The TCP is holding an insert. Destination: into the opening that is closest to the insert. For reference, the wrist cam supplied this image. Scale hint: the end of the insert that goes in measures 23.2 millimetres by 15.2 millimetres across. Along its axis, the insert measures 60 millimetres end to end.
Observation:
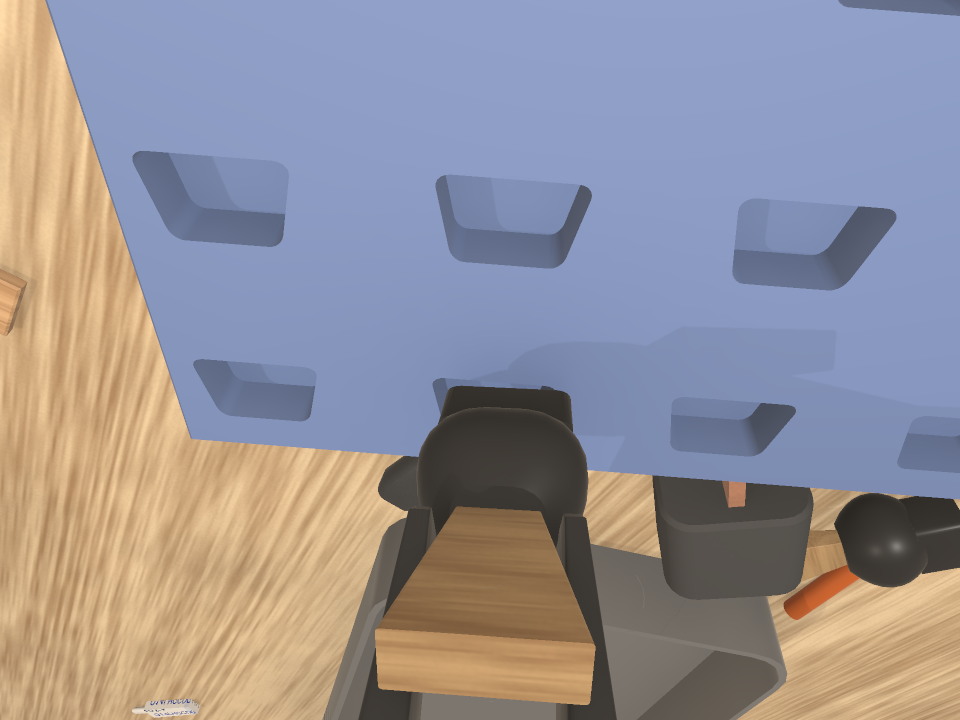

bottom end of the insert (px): [507, 421]
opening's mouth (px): [492, 410]
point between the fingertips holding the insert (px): [496, 524]
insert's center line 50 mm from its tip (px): [489, 607]
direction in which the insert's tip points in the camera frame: [0.08, -0.39, 0.92]
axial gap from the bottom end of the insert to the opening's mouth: 2.8 mm
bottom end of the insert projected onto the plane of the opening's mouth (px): [508, 411]
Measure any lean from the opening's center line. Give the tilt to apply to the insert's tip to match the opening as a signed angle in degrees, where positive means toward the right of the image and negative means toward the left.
-2.0°
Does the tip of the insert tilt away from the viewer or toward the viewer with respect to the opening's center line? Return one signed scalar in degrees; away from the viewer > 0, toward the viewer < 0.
19.2
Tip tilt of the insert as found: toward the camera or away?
As found, the tip is tilted 19.2° away from the camera.
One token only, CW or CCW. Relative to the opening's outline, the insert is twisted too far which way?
CCW
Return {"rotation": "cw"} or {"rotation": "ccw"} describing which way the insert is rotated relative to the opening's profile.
{"rotation": "ccw"}
